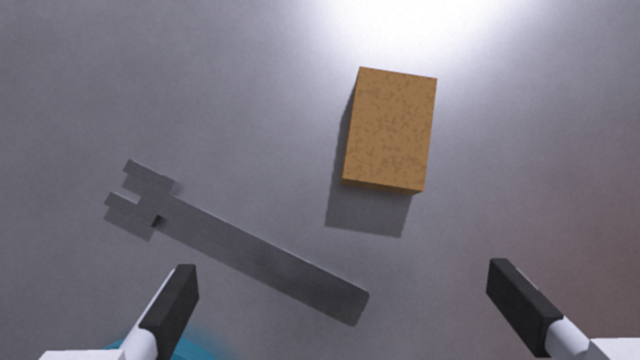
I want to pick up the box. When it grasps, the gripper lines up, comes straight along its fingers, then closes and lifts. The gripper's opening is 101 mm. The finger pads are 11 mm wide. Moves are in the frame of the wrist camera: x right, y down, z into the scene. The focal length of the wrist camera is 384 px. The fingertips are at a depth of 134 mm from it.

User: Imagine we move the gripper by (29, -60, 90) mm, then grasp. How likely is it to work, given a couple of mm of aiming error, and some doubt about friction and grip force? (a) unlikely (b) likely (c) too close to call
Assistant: b
